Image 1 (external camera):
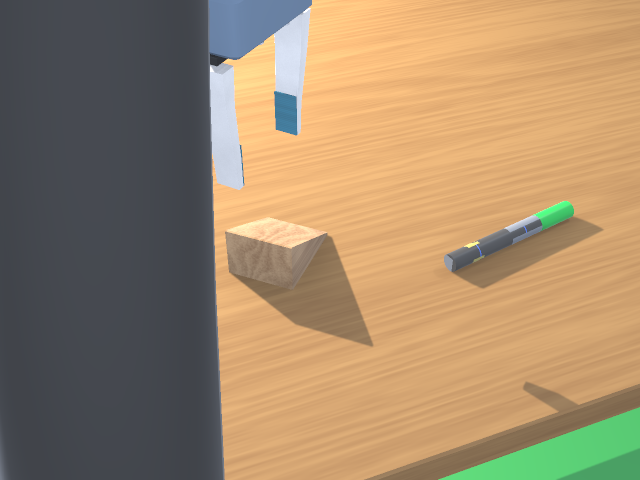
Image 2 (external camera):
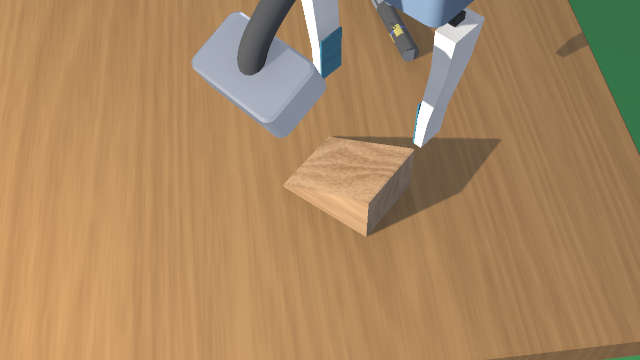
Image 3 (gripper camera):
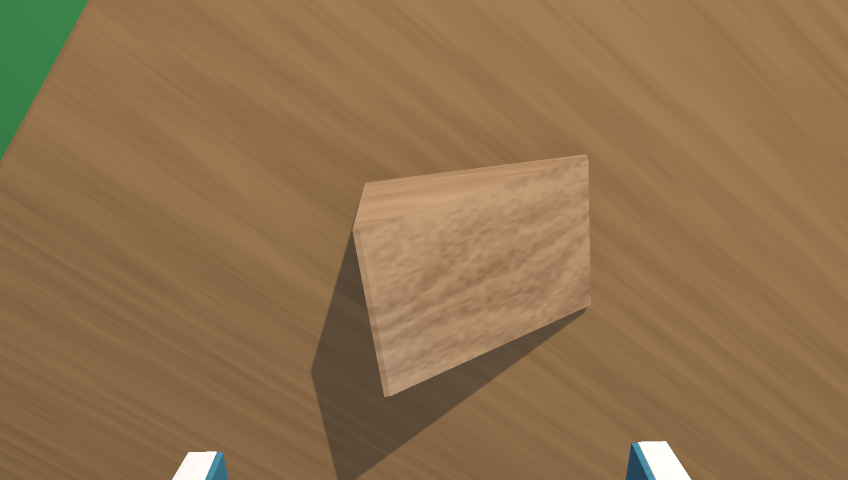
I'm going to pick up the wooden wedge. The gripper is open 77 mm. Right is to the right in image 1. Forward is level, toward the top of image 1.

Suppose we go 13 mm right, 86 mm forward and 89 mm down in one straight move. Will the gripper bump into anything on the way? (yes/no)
no
